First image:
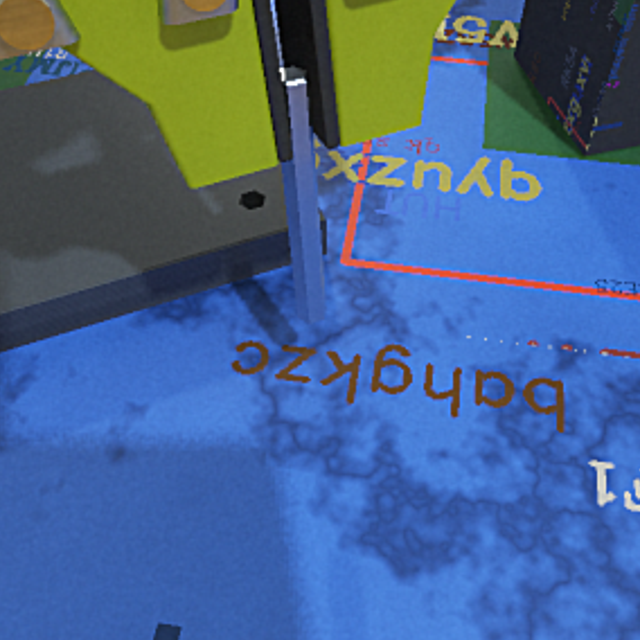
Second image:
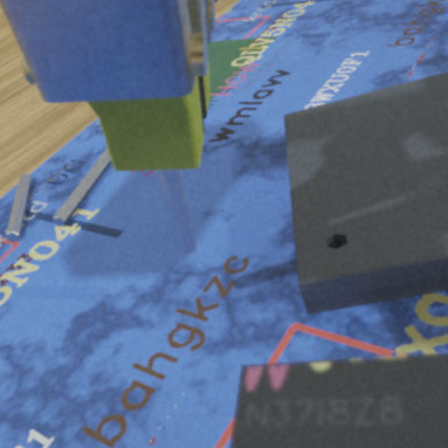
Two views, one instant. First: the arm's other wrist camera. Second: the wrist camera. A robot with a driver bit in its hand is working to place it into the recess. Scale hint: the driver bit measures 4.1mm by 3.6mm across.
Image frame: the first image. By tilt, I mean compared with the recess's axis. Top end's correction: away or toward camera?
toward

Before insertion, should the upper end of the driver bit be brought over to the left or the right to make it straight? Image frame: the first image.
right

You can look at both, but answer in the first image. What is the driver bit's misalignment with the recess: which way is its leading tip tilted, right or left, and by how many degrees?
Right, 2 degrees

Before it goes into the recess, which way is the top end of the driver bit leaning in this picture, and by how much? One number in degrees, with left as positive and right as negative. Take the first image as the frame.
2°

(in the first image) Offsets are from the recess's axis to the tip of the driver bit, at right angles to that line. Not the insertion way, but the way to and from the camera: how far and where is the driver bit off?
28 mm too close to the camera

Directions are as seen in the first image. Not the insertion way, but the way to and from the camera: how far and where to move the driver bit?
28 mm farther from the camera

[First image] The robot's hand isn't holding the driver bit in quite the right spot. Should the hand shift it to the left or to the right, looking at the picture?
It should shift it to the left.
